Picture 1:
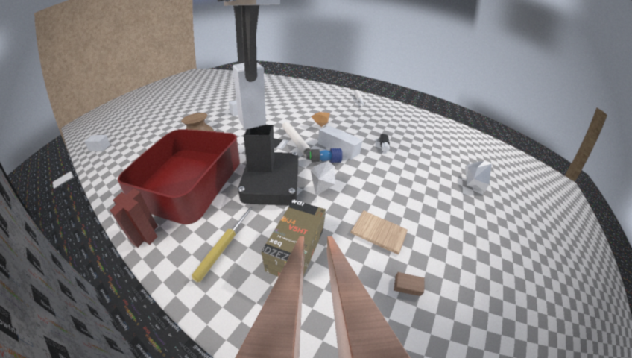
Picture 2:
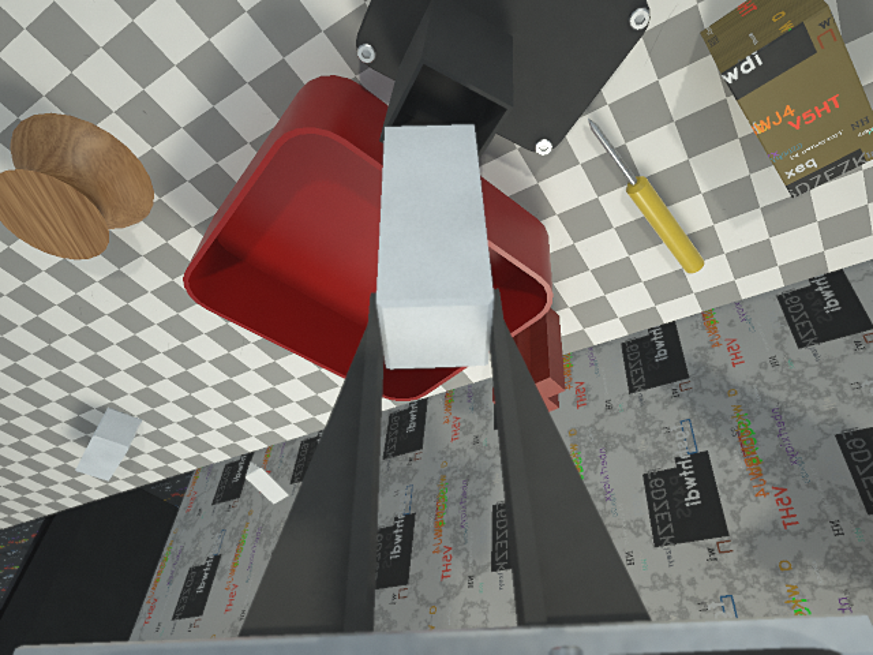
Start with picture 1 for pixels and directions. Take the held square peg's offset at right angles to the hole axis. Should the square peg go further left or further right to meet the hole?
right
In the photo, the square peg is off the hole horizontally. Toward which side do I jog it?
The right side
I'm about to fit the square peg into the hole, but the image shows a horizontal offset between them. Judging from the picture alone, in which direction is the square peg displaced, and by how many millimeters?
Left, 7 mm.
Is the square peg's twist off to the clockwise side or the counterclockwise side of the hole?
counterclockwise
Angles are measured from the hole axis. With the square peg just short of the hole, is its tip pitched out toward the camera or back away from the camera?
Back away from the camera
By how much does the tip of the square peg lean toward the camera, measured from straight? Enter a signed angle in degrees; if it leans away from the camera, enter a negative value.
-6°
